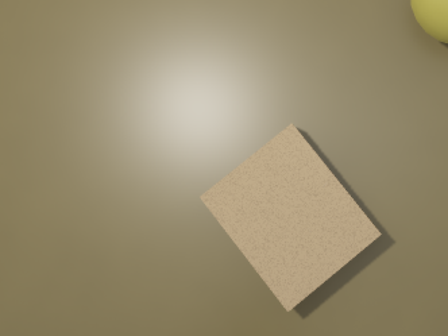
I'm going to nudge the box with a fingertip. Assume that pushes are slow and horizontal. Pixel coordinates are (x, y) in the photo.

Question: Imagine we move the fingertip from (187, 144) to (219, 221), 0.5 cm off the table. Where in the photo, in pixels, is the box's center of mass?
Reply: (291, 215)

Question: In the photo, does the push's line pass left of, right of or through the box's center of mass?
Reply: Left of it

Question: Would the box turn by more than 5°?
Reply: Yes
